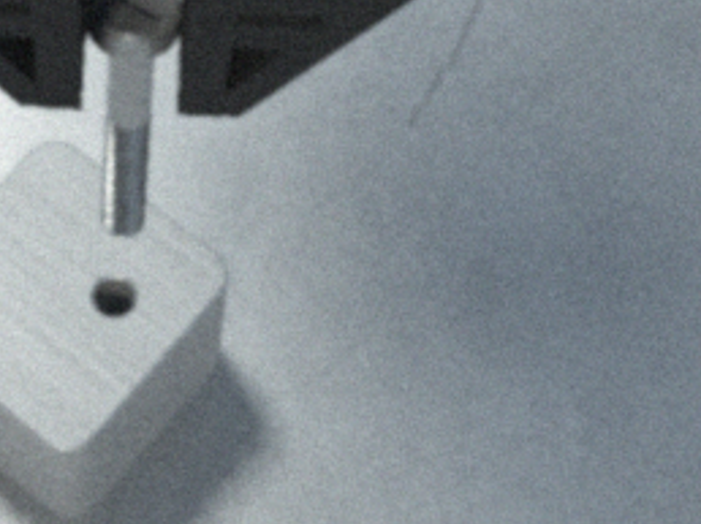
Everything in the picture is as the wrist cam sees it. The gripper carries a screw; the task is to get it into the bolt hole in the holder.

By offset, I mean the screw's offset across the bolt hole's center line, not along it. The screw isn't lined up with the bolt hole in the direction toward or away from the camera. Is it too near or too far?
Too near
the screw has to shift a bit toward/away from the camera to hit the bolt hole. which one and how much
away, 9.3 mm
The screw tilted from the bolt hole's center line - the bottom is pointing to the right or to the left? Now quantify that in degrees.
2 degrees left
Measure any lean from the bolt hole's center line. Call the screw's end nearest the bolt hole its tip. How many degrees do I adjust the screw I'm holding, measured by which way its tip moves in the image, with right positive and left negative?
2°
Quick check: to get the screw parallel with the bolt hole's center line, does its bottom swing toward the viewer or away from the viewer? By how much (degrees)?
12 degrees away
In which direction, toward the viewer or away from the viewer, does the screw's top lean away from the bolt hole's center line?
Away
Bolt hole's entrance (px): (114, 295)
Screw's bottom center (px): (122, 222)
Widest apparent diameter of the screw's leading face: 45 px
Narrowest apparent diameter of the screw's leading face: 35 px
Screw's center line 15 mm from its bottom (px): (128, 110)
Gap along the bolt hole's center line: 36.3 mm
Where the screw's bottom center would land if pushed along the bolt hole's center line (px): (121, 378)
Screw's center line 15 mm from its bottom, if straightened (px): (123, 142)
